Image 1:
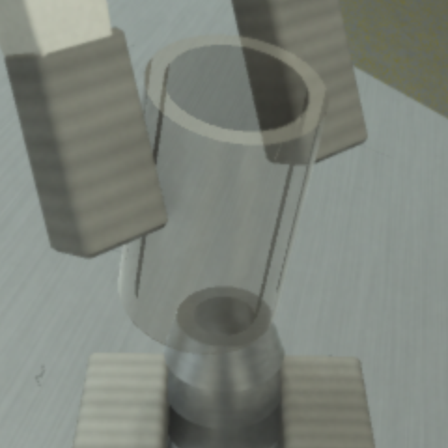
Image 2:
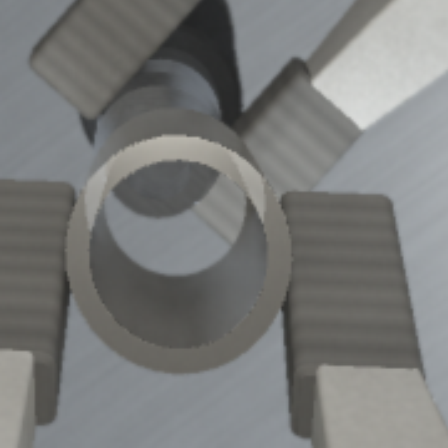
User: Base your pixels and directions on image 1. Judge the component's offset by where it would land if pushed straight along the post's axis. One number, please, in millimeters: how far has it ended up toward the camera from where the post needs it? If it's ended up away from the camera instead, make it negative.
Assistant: -0.7 mm
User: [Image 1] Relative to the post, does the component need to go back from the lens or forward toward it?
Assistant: Forward toward the lens, 0.7 mm.
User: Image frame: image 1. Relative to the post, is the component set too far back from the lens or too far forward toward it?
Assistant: Too far back from the lens, 0.7 mm.
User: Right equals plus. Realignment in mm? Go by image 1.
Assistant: 2.7 mm
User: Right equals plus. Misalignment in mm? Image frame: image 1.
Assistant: -2.7 mm
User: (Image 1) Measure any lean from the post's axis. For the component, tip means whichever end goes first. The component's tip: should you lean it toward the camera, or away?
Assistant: toward
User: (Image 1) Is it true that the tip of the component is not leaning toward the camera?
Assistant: Yes
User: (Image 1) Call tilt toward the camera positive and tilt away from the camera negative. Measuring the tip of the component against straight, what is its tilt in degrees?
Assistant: -10°
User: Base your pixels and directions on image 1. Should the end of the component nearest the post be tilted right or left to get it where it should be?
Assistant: right
